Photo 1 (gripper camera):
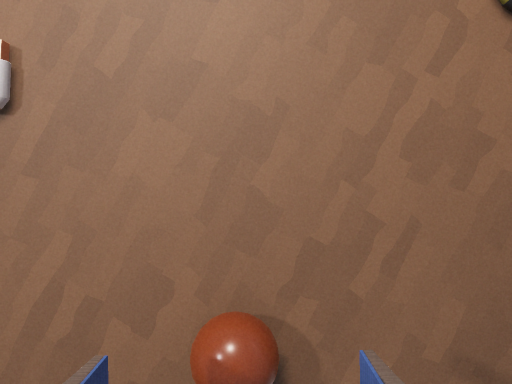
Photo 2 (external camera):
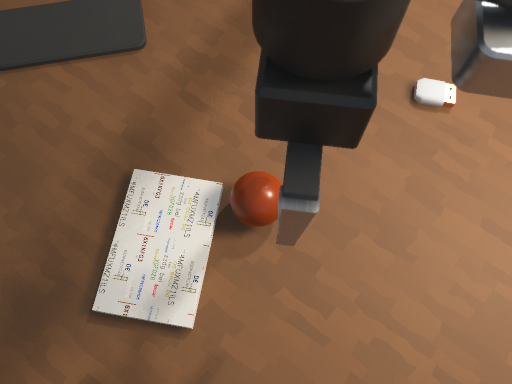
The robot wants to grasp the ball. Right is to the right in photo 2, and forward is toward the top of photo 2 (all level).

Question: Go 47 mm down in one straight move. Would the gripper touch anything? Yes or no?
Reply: No
